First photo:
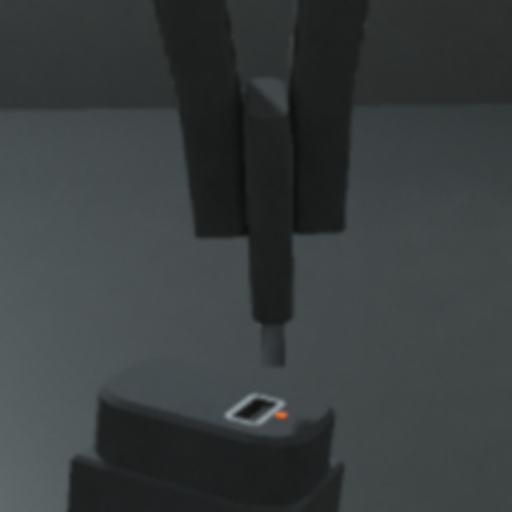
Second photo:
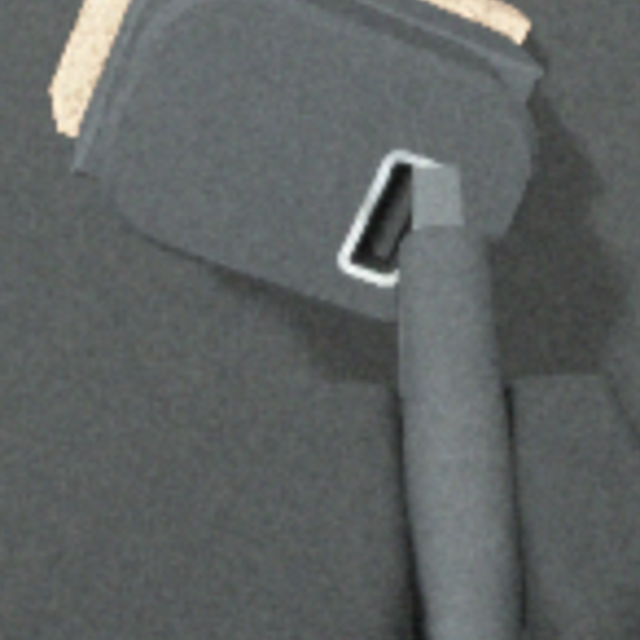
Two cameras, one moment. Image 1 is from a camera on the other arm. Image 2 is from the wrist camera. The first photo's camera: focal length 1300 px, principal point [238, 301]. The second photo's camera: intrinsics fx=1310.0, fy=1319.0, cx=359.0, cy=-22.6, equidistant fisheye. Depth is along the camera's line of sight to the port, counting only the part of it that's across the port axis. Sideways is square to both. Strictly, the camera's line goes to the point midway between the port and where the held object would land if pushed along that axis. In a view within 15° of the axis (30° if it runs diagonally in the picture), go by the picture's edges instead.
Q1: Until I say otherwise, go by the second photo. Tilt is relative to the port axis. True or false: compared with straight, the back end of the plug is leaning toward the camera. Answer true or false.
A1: false
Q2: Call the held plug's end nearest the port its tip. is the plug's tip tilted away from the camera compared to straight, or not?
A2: no
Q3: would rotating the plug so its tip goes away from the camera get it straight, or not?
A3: yes
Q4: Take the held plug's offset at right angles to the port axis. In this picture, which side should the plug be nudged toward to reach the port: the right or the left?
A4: It should be nudged toward the left.
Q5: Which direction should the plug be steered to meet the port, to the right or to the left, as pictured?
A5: It should be steered to the left.
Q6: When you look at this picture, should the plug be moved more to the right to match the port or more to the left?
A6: left
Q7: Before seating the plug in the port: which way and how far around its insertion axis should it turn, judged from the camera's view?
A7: clockwise 26.5°
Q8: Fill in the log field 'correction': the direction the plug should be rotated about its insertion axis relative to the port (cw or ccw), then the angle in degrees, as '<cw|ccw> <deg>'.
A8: cw 26.5
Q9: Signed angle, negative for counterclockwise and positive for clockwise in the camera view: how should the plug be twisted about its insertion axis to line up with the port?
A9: 26.5°
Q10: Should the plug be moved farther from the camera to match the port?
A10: Yes
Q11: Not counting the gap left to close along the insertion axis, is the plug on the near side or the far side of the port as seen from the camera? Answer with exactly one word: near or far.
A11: near
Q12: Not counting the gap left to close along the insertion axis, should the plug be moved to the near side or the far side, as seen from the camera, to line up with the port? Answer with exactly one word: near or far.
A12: far
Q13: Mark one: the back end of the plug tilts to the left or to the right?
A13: left
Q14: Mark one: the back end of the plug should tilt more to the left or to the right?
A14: right
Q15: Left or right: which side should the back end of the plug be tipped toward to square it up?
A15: Right
